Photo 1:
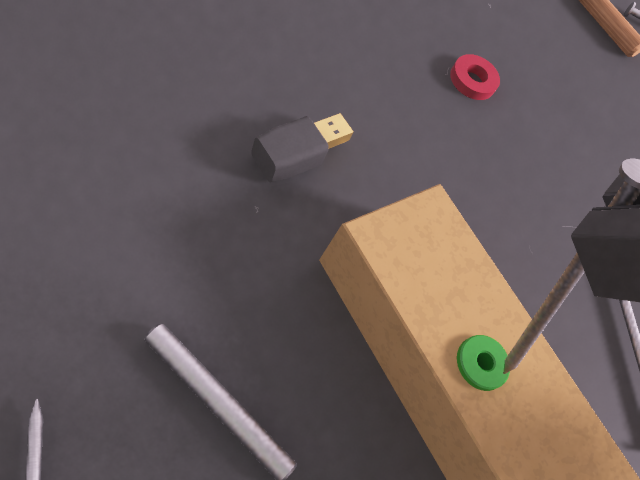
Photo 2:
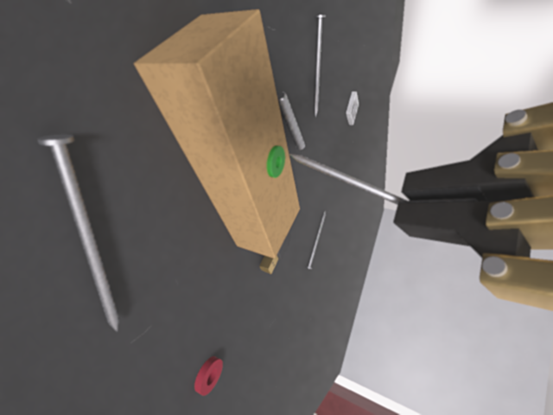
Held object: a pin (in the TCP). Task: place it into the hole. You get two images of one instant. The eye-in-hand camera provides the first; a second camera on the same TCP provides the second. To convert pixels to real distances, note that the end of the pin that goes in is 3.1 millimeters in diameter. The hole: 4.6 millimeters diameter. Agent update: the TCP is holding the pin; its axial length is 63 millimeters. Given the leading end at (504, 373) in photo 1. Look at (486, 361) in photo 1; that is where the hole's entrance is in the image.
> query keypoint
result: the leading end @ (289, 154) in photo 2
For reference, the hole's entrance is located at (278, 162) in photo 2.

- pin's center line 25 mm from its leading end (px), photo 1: (546, 311)
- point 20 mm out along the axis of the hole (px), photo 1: (532, 337)
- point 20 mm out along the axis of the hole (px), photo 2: (323, 169)
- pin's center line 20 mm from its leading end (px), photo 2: (335, 173)
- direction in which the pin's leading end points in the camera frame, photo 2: [-0.89, -0.42, 0.19]
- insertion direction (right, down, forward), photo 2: [-0.88, -0.22, 0.42]
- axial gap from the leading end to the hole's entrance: 5 mm
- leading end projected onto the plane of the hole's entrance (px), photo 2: (278, 152)
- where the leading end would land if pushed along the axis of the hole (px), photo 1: (492, 378)
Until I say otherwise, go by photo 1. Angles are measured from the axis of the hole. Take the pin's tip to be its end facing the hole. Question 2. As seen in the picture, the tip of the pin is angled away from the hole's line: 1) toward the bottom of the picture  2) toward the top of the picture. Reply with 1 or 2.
1
